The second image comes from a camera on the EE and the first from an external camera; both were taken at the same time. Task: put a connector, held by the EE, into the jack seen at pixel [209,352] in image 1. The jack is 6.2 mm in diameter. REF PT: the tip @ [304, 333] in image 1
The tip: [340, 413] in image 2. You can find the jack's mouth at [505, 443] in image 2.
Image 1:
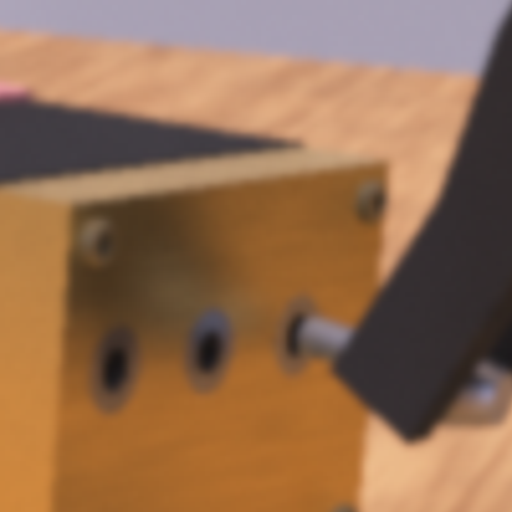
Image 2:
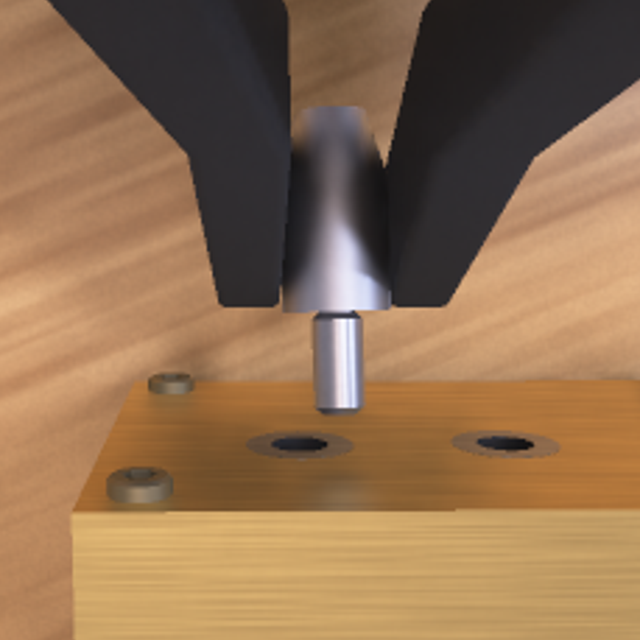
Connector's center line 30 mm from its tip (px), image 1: [489, 396]
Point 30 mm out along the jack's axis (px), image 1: [396, 388]
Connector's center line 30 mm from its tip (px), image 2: [331, 133]
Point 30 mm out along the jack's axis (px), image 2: [515, 166]
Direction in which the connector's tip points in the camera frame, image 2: [0.03, 1.00, 0.02]
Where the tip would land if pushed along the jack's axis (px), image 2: [339, 447]
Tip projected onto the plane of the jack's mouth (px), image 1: [282, 329]
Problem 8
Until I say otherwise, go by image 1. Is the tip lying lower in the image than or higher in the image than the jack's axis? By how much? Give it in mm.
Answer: Higher, 5 mm
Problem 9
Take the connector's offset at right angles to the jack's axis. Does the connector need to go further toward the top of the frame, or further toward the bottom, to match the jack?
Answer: Further toward the bottom
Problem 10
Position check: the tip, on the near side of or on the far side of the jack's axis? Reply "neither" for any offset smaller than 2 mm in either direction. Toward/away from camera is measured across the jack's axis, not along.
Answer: Far side
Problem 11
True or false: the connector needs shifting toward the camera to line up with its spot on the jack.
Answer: True
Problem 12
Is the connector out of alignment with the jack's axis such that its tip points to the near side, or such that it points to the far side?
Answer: Near side
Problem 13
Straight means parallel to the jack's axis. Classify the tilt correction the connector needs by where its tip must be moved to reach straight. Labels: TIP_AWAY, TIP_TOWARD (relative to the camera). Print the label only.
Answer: TIP_AWAY
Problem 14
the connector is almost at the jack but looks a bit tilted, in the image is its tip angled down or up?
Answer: its tip is angled up.
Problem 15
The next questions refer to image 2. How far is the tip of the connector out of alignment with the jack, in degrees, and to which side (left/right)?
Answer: 3 degrees, right
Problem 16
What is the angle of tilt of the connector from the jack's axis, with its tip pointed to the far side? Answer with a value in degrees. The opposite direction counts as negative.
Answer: -7
